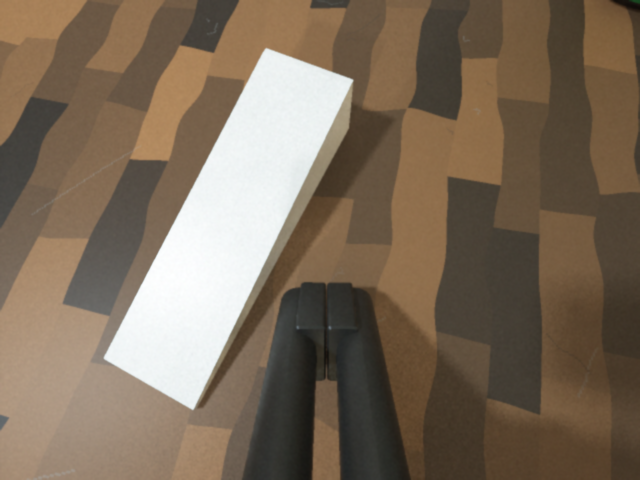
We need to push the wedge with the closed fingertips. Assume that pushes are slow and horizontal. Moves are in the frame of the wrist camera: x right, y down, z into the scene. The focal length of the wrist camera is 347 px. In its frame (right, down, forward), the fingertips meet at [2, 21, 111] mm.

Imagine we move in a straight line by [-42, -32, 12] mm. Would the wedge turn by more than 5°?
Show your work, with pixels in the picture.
The push goes from [326, 306] to [206, 208].
In the picture, it goes mostly left.
The center of mass is at [258, 185]. Projected to the push's height, it's at [259, 189].
The push's line passes below the center of mass.
Pushing left, below the center of mass, turns it clockwise.
Answer: Yes.

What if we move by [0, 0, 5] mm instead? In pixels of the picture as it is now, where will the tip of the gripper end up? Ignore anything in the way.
[326, 303]
